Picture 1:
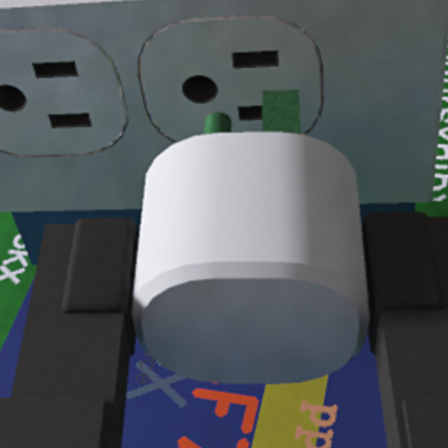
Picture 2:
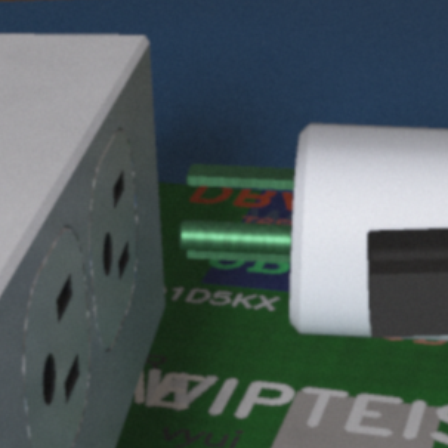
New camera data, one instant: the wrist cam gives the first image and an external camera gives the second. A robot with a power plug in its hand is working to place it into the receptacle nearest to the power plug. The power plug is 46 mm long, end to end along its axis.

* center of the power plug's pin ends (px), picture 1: [251, 119]
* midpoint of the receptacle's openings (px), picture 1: [230, 88]
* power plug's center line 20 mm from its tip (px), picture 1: [250, 202]
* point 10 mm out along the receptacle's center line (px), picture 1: [227, 123]
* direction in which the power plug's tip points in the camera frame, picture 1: [0.06, -0.77, 0.64]
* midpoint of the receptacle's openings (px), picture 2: [115, 238]
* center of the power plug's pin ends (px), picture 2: [184, 221]
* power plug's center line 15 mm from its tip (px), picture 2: [277, 226]
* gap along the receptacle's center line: 10.5 mm
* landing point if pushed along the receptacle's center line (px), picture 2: [120, 220]
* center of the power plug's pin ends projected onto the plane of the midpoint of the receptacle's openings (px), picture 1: [253, 82]

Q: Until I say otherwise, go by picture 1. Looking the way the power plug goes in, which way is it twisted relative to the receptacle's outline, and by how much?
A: Clockwise, 3.7°

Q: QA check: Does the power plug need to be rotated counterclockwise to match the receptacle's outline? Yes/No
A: Yes

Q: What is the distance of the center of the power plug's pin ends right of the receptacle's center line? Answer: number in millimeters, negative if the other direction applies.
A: 4.2

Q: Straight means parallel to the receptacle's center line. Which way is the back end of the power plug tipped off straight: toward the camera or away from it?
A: The back end is tipped away from the camera.

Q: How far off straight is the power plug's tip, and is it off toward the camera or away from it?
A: 2.1°, toward the camera

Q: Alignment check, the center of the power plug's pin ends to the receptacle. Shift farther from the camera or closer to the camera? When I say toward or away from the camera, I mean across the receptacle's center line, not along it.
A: farther

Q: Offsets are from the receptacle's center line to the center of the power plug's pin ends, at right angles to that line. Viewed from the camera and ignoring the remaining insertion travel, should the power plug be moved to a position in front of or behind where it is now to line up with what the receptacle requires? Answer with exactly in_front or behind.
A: behind
